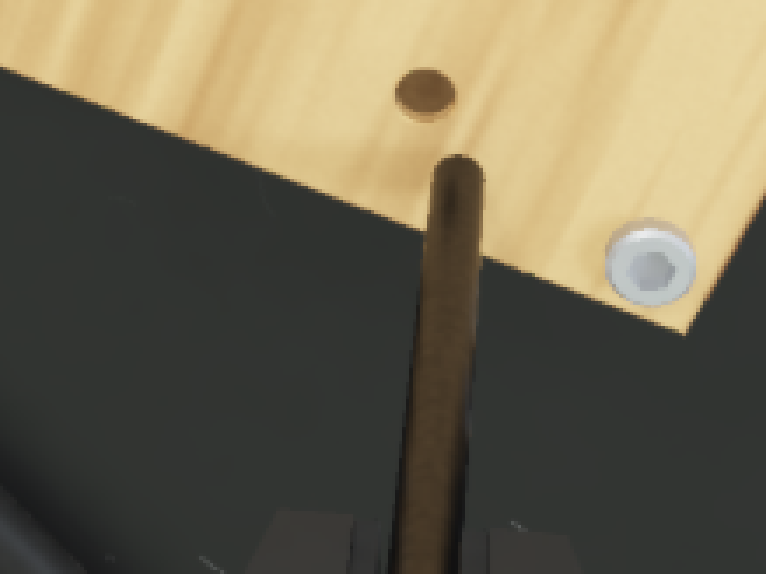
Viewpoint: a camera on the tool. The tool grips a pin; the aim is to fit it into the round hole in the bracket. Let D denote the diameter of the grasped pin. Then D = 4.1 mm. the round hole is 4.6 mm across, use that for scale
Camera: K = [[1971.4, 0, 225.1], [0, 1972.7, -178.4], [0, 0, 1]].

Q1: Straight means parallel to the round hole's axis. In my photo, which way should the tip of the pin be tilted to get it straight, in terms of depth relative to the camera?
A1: Toward the camera
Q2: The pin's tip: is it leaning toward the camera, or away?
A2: away
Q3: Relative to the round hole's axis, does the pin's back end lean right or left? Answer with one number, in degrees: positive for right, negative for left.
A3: -1.5
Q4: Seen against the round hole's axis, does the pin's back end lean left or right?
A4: left
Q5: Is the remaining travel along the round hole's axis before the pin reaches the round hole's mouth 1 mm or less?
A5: yes
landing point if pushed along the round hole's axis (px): [458, 173]
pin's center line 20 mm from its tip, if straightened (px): [453, 330]
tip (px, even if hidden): [458, 174]
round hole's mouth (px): [425, 97]
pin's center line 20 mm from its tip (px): [446, 320]
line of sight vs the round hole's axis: 28.6°
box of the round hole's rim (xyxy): [394, 69, 455, 123]
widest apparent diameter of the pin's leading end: 39 px
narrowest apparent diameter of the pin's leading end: 34 px
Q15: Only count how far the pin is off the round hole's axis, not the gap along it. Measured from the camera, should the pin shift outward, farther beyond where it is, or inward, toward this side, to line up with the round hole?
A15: Inward
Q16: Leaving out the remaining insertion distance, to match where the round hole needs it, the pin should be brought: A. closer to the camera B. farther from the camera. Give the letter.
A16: A
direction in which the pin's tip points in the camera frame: [0.15, -0.32, 0.93]
